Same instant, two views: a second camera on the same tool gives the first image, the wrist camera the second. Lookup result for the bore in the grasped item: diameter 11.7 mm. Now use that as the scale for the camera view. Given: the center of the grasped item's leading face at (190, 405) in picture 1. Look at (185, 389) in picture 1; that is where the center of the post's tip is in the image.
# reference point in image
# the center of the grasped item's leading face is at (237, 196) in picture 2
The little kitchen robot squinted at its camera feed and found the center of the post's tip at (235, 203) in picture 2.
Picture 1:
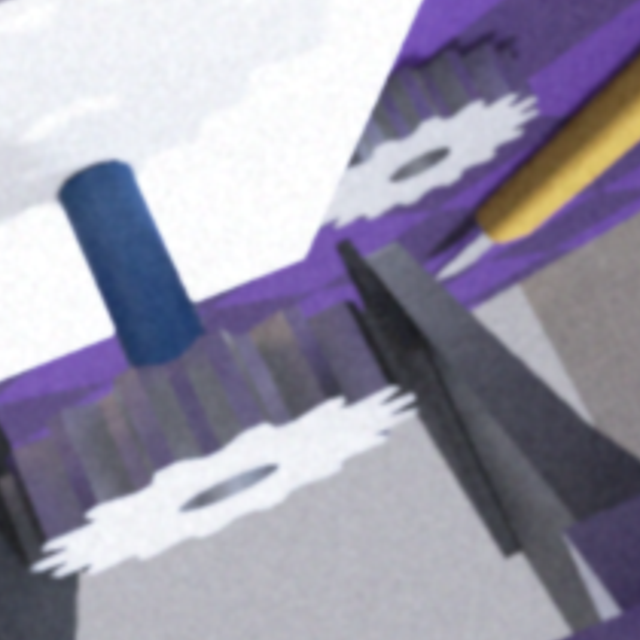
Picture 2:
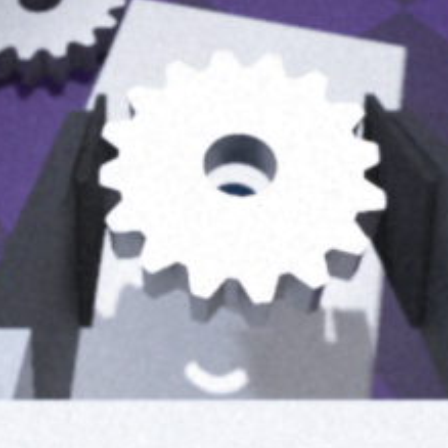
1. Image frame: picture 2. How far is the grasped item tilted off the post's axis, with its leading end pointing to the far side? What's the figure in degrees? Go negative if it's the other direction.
4
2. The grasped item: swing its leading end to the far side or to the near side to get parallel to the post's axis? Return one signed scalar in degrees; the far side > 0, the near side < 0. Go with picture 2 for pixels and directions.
-4
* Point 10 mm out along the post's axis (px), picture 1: (224, 477)
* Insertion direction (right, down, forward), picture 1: [-0.38, -0.88, 0.29]
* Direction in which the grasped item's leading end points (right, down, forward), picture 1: [-0.38, -0.85, 0.36]
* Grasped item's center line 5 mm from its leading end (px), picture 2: (238, 179)
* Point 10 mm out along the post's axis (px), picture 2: (239, 166)
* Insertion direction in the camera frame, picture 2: [-0.01, 0.68, 0.73]
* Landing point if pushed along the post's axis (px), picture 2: (236, 202)
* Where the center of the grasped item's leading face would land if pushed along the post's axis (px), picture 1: (184, 390)
